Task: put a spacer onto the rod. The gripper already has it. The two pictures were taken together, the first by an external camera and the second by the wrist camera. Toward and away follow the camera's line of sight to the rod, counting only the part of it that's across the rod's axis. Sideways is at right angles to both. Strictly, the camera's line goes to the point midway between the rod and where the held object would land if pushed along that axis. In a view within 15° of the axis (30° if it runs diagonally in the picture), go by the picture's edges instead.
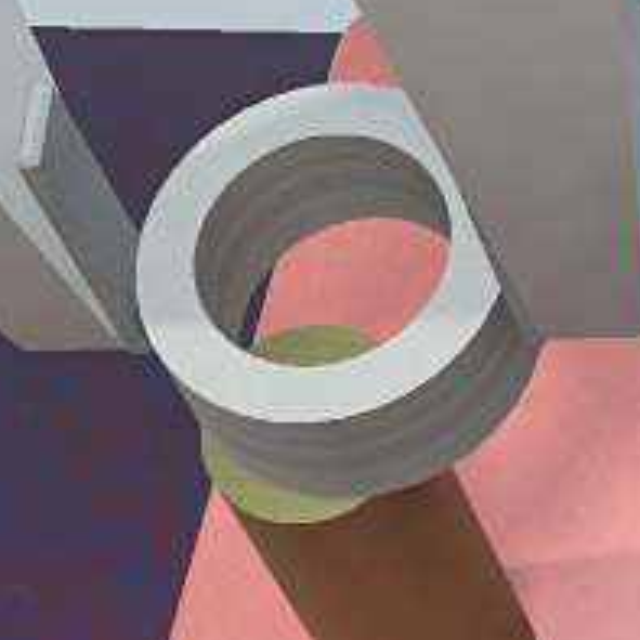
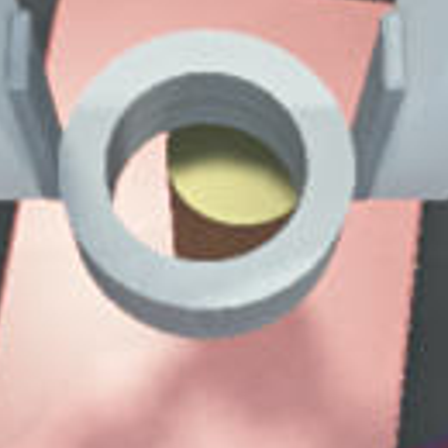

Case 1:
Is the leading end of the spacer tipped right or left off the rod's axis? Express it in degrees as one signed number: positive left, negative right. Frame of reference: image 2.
0
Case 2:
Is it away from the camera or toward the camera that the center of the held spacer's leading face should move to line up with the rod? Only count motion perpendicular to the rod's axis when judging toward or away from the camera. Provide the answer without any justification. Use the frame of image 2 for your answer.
Away
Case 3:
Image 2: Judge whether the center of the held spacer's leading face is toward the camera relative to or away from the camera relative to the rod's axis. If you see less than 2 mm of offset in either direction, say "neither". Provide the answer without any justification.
Toward
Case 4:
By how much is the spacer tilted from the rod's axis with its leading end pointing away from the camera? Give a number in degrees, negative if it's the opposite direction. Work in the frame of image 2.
0
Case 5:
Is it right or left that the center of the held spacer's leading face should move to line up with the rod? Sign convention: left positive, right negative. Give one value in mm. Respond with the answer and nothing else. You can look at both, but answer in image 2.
-4
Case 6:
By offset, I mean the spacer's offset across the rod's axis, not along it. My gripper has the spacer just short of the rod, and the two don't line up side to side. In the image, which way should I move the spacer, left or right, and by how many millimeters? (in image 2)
Right, 4 mm
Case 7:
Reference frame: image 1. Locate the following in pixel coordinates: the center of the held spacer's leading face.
x=362, y=329
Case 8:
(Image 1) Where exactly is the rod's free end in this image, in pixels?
x=307, y=422
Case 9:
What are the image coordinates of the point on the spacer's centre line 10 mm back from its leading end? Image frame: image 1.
x=329, y=264
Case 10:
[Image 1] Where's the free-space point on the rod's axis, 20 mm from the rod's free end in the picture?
x=235, y=293
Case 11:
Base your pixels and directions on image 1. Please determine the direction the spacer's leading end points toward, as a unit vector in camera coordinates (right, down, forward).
[0.28, 0.54, 0.79]
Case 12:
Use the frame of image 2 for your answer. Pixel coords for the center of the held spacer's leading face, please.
x=206, y=209
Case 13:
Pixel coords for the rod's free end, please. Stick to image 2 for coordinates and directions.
x=242, y=150
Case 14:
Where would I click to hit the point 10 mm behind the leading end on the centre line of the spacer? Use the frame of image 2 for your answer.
x=206, y=174
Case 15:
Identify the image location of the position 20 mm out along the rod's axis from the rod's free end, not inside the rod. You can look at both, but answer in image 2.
x=248, y=67
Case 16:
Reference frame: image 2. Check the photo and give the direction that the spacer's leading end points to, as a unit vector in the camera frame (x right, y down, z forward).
[0.00, 0.25, 0.97]
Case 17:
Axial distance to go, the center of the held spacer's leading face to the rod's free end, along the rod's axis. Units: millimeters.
1 mm
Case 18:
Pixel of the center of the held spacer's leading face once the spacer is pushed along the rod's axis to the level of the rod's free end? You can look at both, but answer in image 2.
x=206, y=213
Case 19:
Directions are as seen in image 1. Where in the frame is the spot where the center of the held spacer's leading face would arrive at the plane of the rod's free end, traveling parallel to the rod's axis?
x=366, y=337
